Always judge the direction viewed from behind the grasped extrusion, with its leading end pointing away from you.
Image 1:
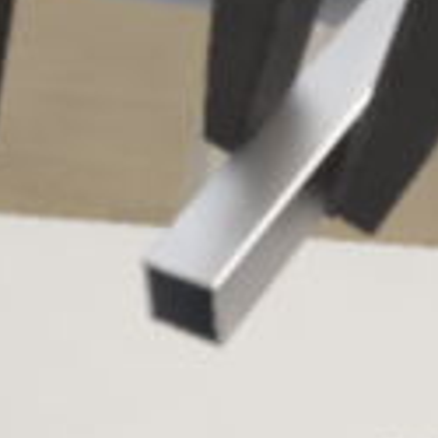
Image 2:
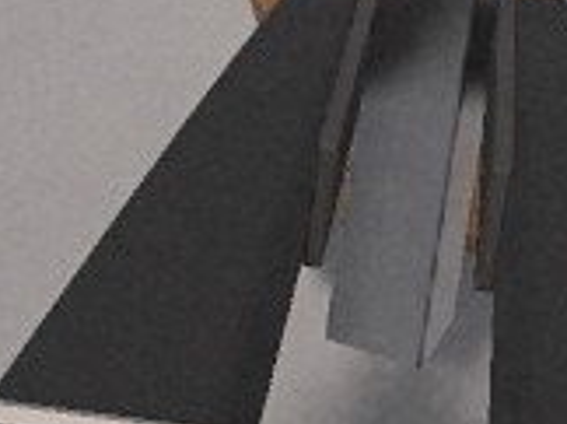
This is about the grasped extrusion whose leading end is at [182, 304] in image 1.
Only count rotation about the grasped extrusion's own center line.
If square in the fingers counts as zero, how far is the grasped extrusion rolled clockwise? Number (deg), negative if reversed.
16.3
